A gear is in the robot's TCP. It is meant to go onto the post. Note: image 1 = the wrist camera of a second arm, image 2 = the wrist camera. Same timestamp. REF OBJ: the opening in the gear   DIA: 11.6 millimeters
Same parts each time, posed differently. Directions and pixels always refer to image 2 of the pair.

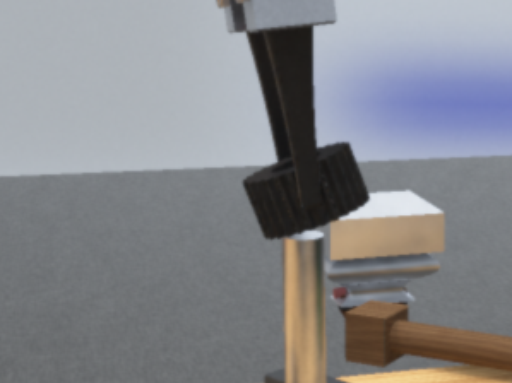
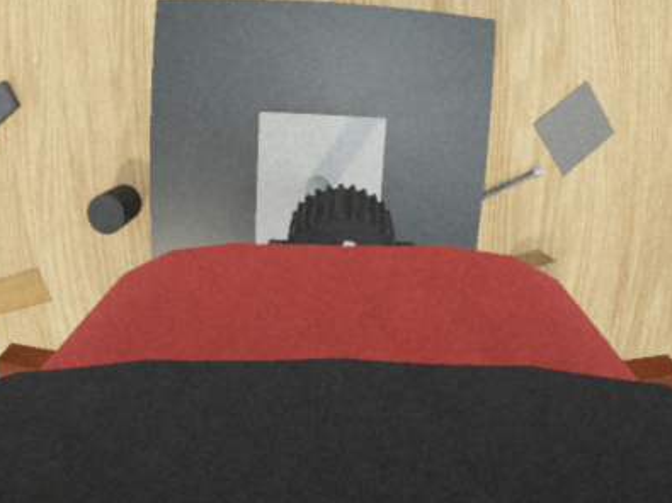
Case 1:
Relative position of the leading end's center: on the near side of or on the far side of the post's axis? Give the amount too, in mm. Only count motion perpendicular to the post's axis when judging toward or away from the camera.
near side, 2.0 mm
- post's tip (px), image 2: x=327, y=235
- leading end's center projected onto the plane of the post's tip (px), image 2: x=340, y=223

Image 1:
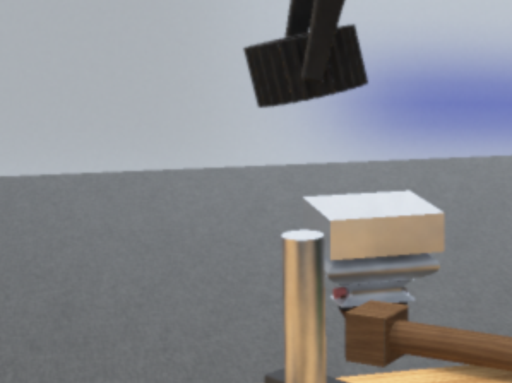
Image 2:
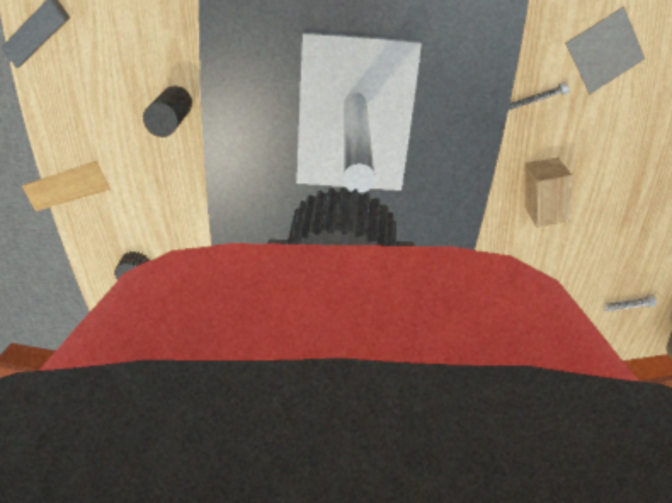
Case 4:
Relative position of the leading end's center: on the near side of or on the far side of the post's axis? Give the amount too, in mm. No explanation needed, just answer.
near side, 3.9 mm
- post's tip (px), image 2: x=359, y=178
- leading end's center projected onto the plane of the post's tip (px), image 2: x=344, y=166

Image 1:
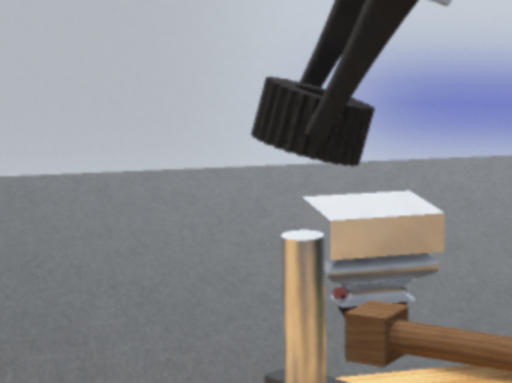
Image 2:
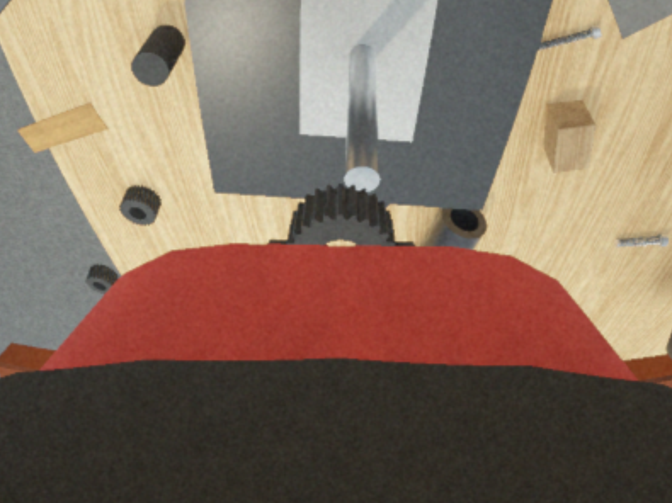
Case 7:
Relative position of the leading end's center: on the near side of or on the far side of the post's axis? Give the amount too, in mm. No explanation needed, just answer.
near side, 1.8 mm
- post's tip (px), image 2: x=362, y=179
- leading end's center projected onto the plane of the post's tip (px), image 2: x=344, y=174
